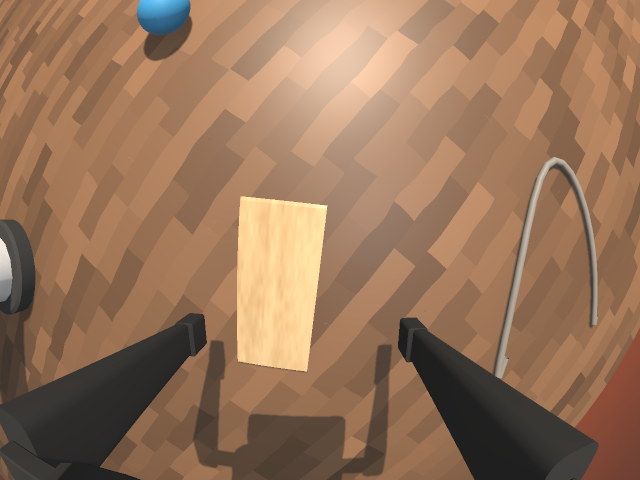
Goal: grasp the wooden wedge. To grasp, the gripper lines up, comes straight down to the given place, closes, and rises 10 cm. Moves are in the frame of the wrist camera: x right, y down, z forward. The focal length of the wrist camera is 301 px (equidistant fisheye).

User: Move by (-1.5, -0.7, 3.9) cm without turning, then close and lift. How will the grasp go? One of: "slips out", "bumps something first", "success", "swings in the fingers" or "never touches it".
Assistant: success

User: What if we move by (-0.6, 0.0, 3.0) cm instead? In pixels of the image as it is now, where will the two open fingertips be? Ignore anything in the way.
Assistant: (213, 314) and (375, 318)

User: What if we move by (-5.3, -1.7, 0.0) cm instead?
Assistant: (119, 291) and (288, 301)
